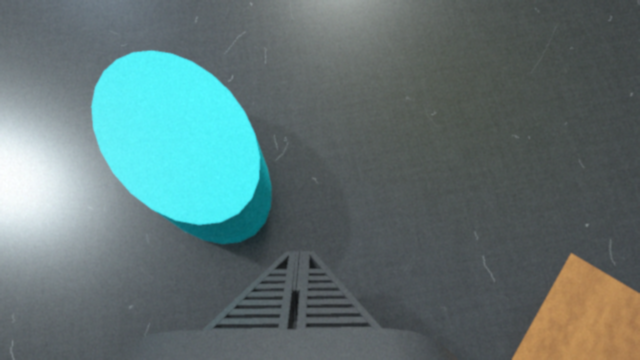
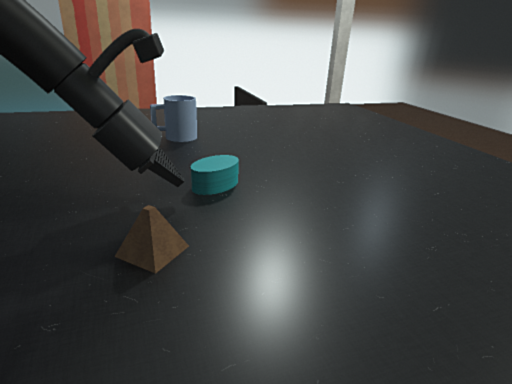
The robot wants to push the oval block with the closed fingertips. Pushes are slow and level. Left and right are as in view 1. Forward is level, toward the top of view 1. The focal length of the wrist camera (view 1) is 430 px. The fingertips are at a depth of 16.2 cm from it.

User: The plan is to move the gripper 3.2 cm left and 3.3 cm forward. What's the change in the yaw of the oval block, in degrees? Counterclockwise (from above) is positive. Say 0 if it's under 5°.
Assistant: 0
